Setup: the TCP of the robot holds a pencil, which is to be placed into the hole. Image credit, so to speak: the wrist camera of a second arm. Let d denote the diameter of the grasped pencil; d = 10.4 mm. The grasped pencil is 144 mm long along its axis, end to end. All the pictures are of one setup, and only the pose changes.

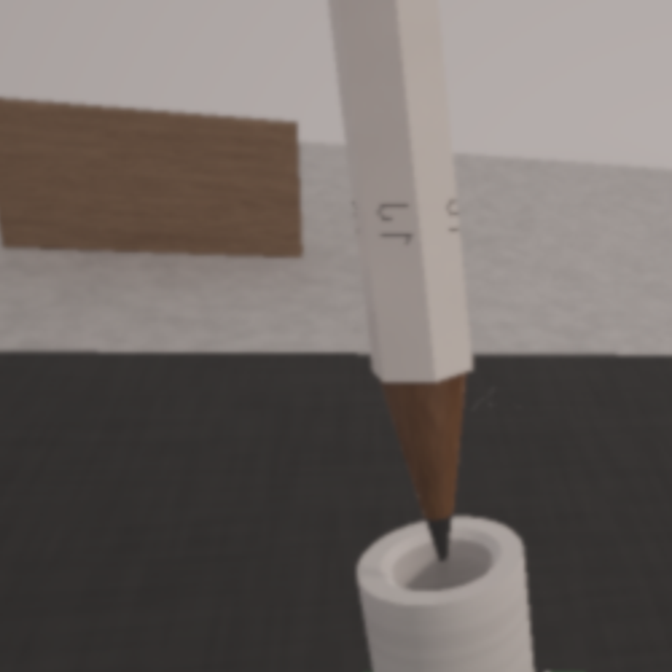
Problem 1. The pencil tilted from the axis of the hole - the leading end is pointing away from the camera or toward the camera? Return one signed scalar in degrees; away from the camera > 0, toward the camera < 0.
-7
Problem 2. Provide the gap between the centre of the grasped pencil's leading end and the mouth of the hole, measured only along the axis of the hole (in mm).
2.6

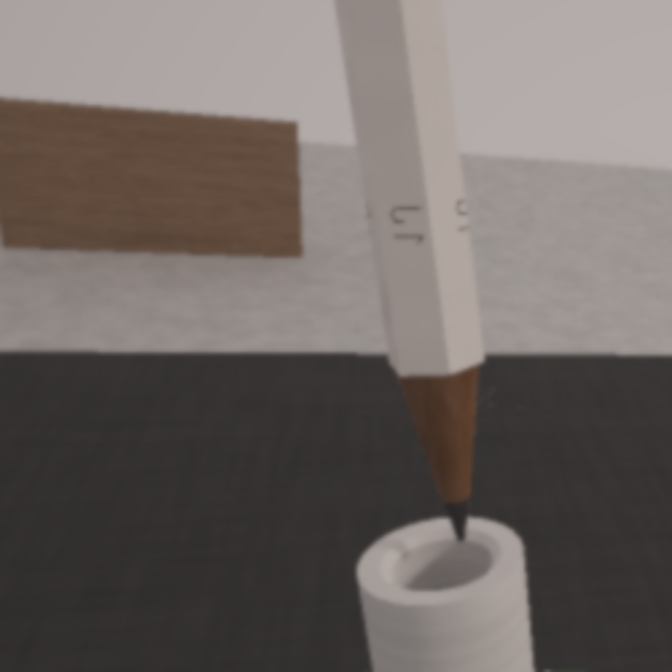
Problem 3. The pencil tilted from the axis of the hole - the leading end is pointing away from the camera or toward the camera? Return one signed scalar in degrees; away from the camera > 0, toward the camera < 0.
-5
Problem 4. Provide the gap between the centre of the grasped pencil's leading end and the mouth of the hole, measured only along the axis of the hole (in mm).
1.5

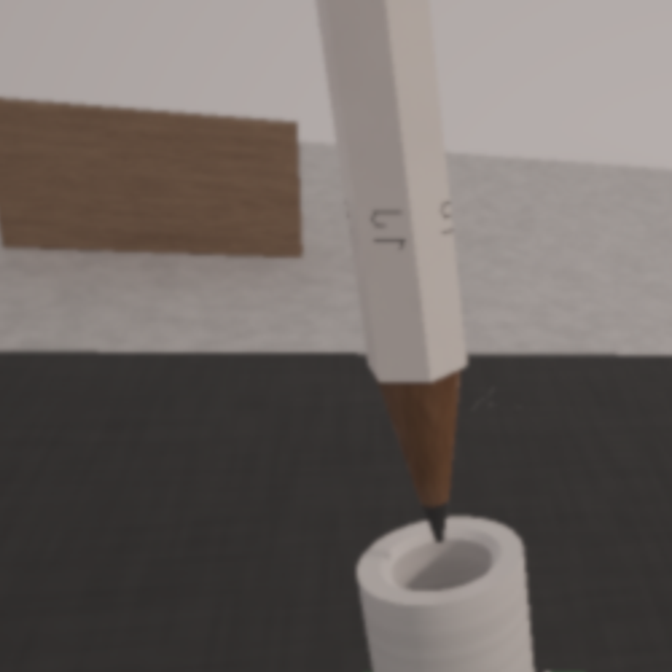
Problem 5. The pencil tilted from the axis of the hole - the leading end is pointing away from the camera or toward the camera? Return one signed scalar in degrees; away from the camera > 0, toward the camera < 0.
0
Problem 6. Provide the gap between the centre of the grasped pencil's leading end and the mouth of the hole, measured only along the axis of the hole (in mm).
2.3

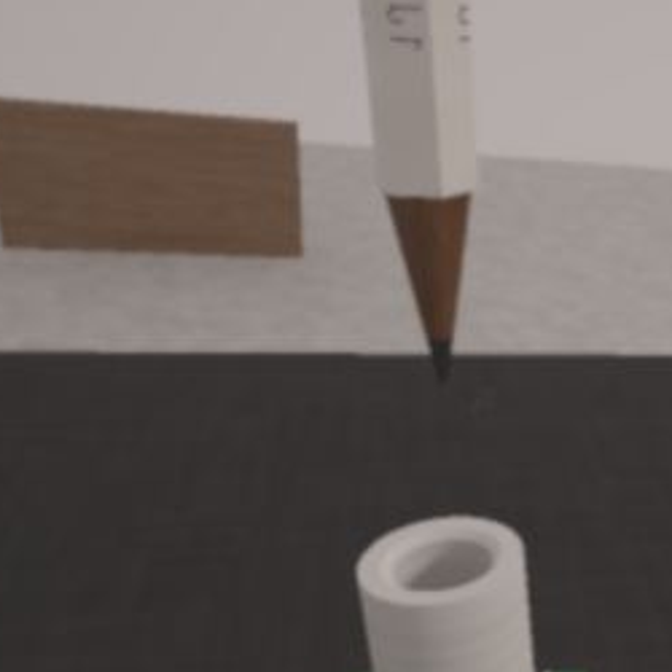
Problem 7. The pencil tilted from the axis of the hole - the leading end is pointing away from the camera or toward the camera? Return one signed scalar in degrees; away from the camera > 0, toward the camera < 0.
+1
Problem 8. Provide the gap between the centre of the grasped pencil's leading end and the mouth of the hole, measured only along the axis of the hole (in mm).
20.4

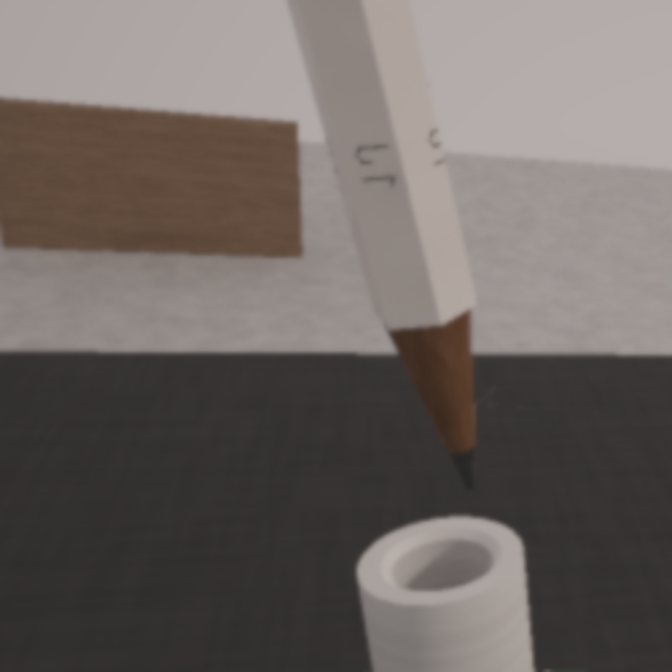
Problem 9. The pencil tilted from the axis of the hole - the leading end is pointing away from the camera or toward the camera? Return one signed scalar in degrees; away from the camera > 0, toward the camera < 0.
+4
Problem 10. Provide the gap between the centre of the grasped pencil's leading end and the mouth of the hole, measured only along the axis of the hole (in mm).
10.0
